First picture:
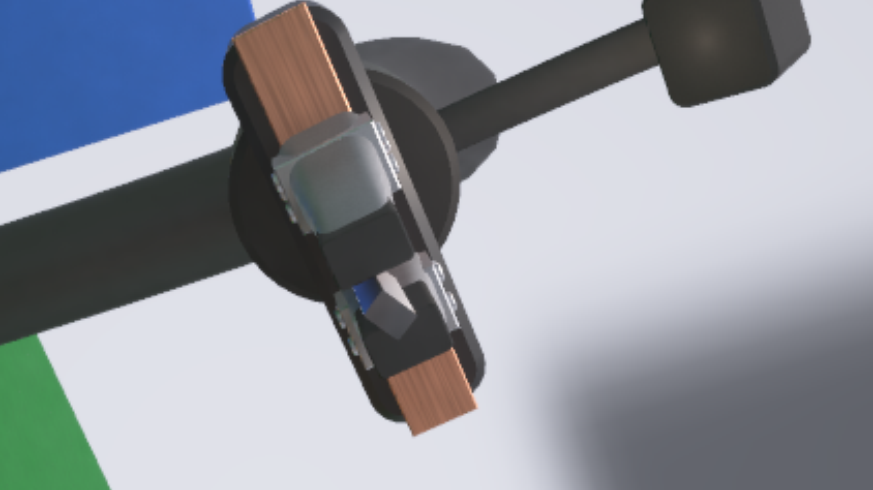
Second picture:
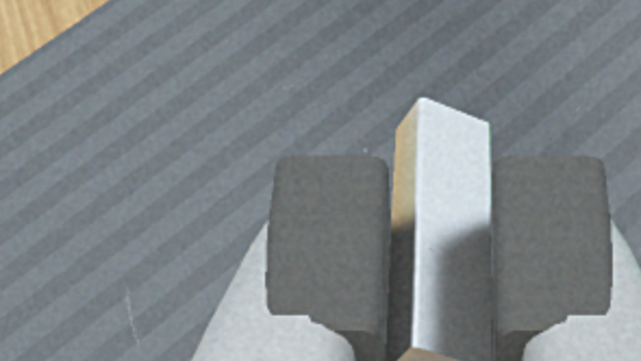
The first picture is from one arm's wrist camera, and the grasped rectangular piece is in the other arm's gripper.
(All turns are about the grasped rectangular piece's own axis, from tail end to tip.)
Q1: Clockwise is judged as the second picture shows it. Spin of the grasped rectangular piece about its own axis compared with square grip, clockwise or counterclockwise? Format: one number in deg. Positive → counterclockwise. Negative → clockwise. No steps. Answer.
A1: -29.0
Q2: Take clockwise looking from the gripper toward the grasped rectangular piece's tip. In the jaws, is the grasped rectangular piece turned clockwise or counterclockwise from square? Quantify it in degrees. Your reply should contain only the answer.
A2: 29.0 degrees clockwise
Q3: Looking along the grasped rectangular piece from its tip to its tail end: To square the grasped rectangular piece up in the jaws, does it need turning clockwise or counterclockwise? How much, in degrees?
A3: 29.0 degrees clockwise
